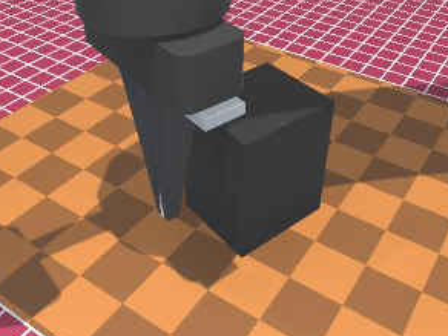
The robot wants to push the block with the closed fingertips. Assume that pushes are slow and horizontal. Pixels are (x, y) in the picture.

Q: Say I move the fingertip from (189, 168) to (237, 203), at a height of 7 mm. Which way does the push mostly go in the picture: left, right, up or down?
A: right

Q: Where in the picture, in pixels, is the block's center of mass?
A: (255, 156)

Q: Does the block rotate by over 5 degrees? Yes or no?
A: Yes
